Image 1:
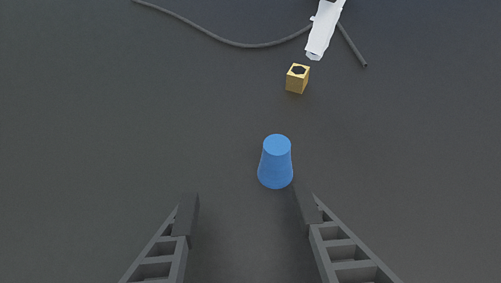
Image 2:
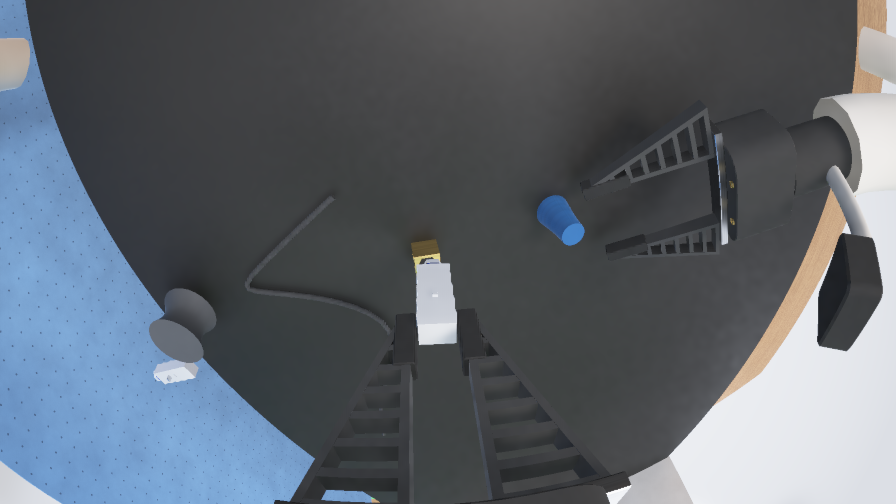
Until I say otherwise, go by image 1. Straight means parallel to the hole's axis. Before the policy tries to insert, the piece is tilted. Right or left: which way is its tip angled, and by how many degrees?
Left, 9 degrees
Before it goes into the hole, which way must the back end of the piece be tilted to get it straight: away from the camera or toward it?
The back end must be tilted 4° toward the camera.
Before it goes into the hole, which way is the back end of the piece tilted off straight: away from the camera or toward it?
The back end is tilted 4° away from the camera.
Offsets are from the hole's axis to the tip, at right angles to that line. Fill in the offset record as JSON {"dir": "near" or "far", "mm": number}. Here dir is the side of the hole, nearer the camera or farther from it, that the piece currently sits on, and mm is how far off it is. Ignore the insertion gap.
{"dir": "near", "mm": 4}
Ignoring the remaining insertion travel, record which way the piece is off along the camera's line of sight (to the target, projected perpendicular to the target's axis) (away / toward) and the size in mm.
Toward, 4 mm
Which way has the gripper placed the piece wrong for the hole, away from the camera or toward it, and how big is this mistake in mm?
Toward the camera, 4 mm.
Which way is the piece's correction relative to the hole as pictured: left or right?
Left
